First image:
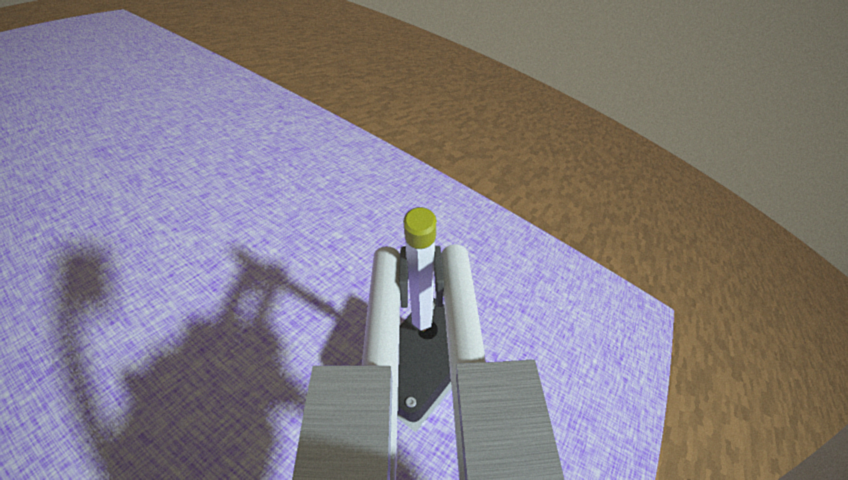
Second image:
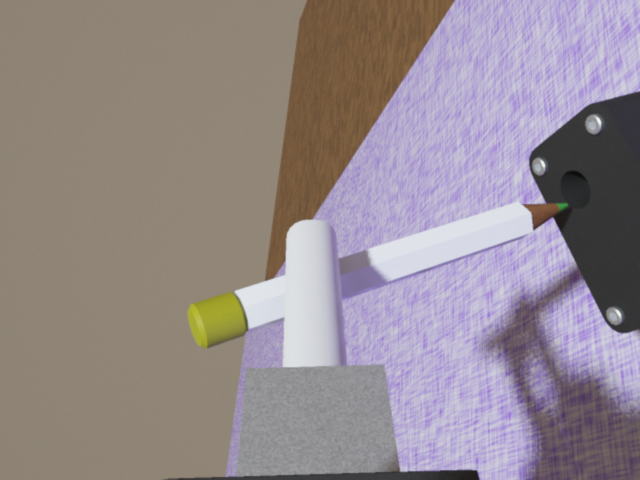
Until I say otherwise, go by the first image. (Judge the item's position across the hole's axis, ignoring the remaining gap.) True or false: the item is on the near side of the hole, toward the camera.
True

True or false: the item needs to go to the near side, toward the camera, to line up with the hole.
False

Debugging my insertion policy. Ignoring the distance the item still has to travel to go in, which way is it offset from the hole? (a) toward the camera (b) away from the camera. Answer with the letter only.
a

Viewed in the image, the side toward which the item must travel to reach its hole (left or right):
Right

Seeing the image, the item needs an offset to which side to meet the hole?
The right

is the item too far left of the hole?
yes
